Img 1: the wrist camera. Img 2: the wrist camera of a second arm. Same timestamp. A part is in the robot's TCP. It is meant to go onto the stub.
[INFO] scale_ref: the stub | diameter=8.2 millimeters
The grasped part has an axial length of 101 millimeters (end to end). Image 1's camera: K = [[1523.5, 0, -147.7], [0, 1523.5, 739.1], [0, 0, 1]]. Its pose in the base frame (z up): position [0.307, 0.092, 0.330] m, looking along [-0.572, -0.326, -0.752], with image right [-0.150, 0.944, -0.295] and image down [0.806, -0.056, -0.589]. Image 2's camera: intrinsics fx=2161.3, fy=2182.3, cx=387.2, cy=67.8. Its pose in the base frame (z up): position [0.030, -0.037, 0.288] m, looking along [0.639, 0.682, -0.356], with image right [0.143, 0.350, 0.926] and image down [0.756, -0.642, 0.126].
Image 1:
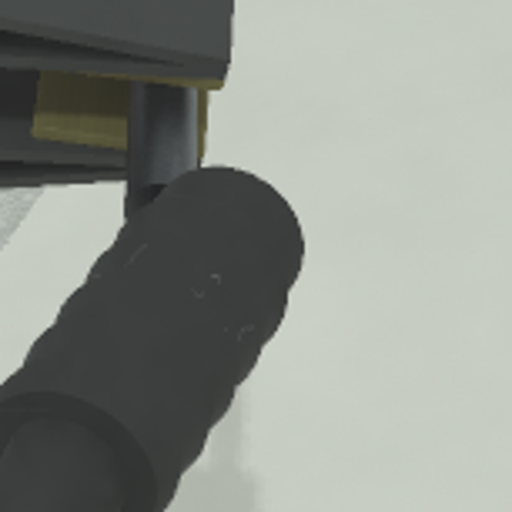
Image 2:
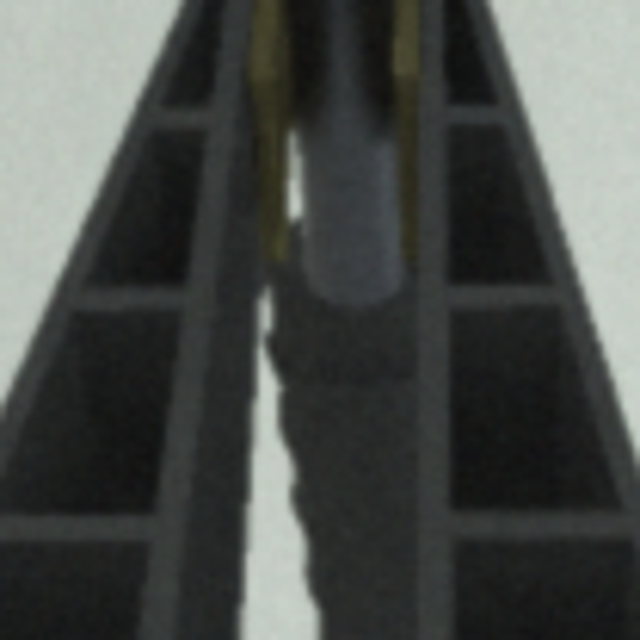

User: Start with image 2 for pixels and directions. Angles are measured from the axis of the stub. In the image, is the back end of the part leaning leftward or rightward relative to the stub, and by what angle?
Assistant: Rightward, 5°
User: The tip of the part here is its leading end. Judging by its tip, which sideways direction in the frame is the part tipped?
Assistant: Left
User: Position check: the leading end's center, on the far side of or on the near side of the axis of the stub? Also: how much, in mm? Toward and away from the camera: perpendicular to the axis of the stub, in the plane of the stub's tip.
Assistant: far side, 7.2 mm
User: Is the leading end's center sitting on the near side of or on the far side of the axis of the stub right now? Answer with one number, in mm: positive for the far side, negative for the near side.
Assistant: 7.2
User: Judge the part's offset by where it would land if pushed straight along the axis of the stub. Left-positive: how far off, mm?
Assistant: -0.9 mm
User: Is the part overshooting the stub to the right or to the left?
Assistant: right
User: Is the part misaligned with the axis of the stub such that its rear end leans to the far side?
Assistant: no
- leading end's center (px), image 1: [225, 241]
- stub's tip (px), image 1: [160, 212]
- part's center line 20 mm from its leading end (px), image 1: [156, 341]
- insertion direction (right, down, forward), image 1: [0.11, -0.87, 0.47]
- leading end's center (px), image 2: [365, 237]
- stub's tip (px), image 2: [355, 268]
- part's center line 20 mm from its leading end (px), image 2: [397, 445]
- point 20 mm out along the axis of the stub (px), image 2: [364, 422]
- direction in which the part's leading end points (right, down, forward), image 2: [-0.14, -0.93, -0.33]
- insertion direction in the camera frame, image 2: [-0.03, -0.73, -0.68]
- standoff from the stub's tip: 4.1 mm
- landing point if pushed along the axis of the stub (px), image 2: [363, 203]
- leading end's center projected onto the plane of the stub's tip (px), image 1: [224, 215]
